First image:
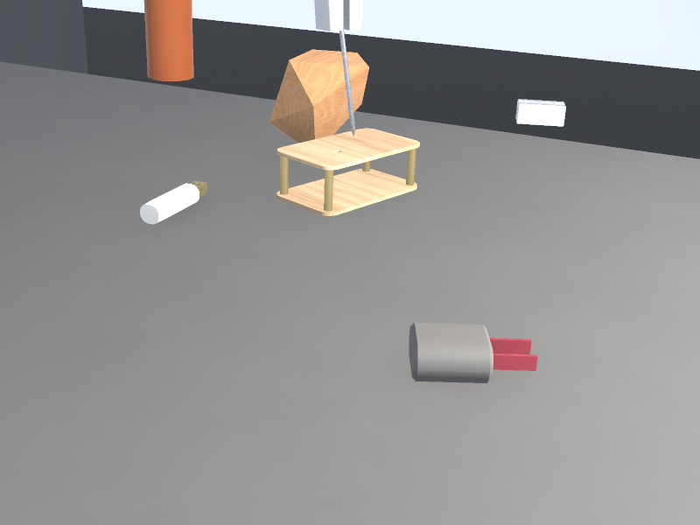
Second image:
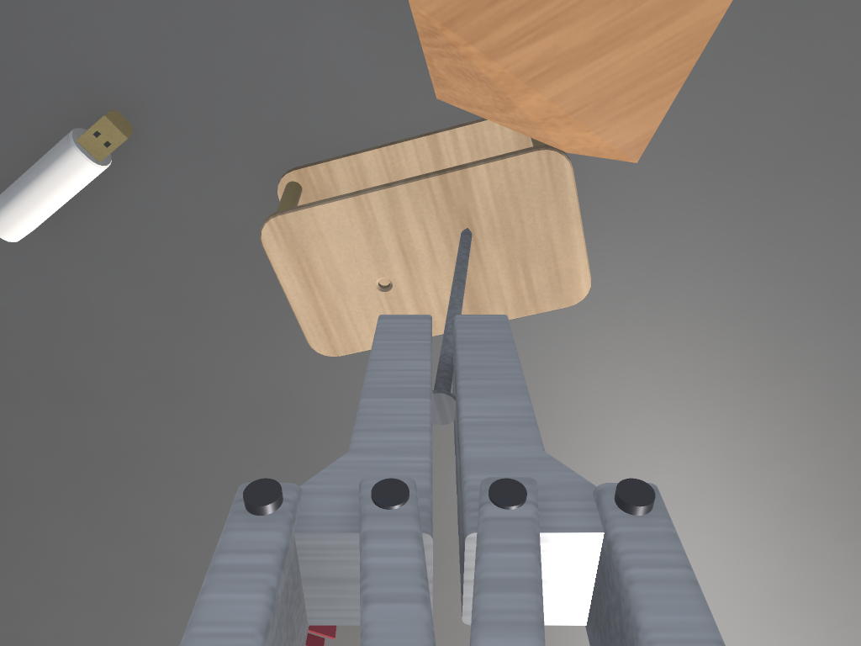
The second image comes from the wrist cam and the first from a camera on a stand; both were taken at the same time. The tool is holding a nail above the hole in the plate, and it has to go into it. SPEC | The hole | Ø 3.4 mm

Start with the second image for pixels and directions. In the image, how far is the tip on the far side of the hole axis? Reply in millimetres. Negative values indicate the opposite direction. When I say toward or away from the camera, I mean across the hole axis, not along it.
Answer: -19.1
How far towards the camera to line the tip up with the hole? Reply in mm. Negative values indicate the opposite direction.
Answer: -19.1
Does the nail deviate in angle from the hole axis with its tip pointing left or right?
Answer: right
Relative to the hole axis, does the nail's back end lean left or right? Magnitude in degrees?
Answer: left, 6°
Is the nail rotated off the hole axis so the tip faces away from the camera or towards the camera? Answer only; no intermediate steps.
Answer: away
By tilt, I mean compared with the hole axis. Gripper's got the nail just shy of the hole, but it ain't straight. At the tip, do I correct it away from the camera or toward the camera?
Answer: Toward
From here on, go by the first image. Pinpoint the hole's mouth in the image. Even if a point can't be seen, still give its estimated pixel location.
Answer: [337, 151]
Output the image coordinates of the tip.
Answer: [353, 136]
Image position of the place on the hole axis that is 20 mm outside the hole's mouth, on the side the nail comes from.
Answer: [338, 118]
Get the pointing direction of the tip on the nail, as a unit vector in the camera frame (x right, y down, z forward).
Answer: [0.12, 0.93, 0.34]
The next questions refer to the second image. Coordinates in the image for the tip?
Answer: [467, 228]
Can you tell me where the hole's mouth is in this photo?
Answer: [384, 284]
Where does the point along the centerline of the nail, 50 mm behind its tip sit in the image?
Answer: [453, 321]
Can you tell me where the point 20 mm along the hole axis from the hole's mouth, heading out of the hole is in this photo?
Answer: [380, 327]
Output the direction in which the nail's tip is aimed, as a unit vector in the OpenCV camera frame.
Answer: [0.10, -0.49, 0.87]
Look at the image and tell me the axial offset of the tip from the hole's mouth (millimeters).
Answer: 2.1 mm
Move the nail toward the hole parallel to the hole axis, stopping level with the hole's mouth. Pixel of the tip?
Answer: [467, 224]
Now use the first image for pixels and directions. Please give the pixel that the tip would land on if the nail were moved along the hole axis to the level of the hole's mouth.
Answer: [353, 139]
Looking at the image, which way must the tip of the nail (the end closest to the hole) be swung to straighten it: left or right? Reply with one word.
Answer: left
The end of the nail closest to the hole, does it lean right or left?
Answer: It leans right.
